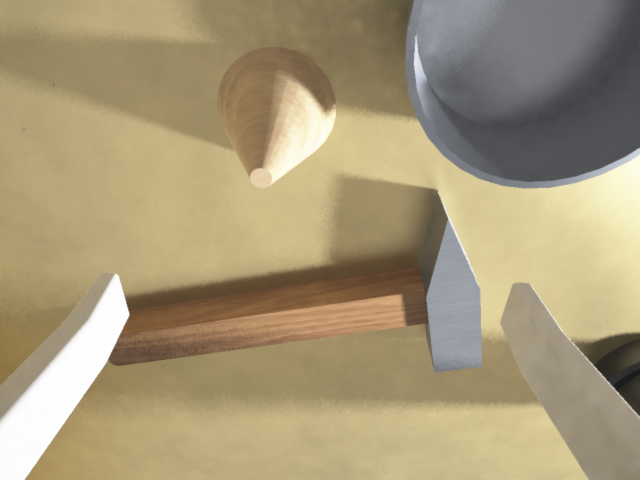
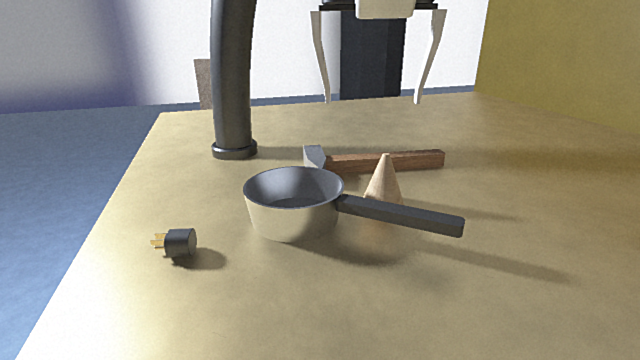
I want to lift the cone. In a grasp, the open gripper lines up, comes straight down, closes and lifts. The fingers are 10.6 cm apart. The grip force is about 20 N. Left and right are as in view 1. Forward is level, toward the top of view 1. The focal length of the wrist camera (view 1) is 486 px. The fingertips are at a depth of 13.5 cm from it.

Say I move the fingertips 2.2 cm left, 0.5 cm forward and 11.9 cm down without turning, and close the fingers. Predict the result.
It's held firmly, and lifts cleanly.

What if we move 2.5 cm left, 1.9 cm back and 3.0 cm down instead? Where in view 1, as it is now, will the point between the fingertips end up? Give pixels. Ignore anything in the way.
(245, 281)

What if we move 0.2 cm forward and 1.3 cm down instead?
(316, 266)

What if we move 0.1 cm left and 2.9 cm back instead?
(311, 368)

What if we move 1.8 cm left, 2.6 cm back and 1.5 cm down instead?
(262, 325)

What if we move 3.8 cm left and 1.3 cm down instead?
(187, 270)

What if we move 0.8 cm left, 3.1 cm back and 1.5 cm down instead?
(294, 338)

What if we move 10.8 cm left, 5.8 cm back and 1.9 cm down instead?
(32, 379)

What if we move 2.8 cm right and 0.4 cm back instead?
(415, 312)
